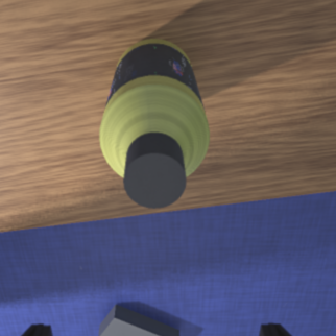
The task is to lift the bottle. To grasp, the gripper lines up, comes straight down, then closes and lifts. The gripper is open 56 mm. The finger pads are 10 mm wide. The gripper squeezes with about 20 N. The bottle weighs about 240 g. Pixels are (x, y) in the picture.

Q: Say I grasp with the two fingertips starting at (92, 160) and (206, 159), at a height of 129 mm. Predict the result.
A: It's held firmly, and lifts cleanly.
